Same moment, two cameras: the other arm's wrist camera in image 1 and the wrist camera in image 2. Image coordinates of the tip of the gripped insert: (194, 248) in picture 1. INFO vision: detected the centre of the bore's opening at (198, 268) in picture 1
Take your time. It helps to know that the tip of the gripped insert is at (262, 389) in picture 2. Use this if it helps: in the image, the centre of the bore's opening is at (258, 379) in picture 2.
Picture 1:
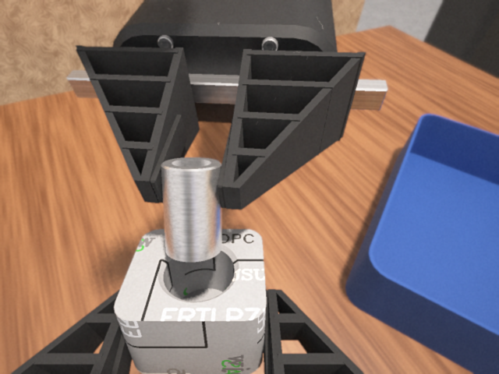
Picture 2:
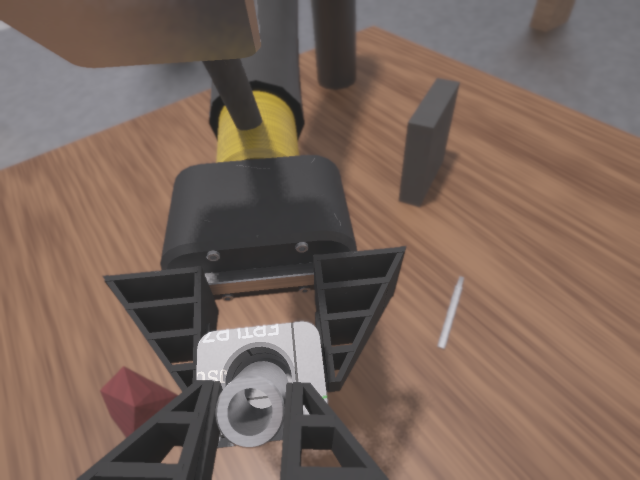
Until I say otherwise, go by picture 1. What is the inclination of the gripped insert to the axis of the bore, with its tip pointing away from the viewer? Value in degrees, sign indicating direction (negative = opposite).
-16.1
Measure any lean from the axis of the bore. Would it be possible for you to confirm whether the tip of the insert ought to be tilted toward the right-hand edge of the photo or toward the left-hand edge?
It ought to be tilted toward the right-hand edge.
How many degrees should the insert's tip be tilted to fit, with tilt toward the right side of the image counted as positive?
4.8°
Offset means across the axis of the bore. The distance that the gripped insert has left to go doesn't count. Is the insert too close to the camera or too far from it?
Too far
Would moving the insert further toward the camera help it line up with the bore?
Yes
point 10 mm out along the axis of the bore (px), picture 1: (195, 242)
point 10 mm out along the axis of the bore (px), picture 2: (254, 375)
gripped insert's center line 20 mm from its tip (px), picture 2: (252, 406)
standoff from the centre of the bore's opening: 5 mm
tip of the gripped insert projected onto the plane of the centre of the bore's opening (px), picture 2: (263, 391)
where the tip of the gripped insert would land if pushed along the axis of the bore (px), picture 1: (195, 259)
